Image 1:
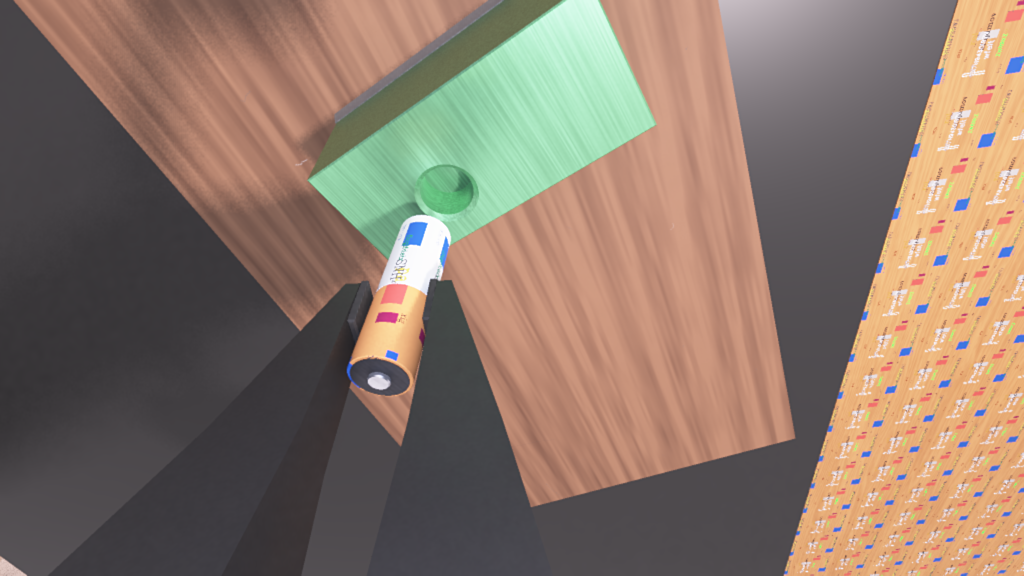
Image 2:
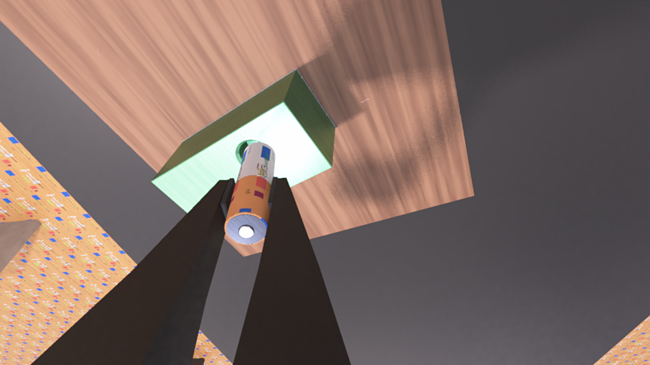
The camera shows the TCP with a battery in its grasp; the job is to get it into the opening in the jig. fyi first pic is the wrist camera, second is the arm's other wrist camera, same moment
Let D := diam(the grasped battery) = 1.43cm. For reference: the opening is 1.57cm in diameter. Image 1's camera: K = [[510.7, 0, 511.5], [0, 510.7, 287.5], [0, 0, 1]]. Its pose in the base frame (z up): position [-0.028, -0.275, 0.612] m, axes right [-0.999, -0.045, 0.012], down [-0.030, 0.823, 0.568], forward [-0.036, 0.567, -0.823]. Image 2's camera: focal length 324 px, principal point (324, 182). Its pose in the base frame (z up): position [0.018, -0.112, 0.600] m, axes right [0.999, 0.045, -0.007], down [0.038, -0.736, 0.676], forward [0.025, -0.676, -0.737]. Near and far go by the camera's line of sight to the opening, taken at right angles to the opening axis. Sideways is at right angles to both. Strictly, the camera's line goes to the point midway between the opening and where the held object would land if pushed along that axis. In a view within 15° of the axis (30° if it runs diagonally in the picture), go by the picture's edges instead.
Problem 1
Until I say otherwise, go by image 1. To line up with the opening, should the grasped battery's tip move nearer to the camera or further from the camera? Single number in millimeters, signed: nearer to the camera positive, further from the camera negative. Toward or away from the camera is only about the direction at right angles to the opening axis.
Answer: 8.1
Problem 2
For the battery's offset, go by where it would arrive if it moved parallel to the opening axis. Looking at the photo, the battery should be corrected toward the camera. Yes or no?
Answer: Yes
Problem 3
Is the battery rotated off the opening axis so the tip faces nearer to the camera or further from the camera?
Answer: Nearer
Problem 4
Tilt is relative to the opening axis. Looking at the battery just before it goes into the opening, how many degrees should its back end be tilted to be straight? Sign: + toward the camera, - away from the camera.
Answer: +5.2°
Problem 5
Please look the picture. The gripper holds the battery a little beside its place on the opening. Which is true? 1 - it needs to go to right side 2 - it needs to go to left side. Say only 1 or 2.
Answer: 1
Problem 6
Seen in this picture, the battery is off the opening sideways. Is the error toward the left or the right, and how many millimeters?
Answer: Toward the left, 4.9 mm
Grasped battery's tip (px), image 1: (425, 235)
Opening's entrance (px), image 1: (446, 194)
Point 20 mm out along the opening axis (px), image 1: (444, 231)
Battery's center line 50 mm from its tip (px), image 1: (379, 378)
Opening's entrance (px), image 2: (254, 155)
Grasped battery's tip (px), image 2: (260, 155)
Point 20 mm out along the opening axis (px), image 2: (243, 180)
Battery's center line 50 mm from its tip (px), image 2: (246, 229)
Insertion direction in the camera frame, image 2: [0.06, -0.61, 0.79]
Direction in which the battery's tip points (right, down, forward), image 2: [-0.08, -0.55, 0.83]
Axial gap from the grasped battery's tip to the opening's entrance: 10.5 mm
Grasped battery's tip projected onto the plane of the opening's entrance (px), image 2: (264, 143)
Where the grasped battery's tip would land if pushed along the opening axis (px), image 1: (428, 215)
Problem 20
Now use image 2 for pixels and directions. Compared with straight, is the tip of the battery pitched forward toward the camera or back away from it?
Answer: The tip is pitched back away from the camera.
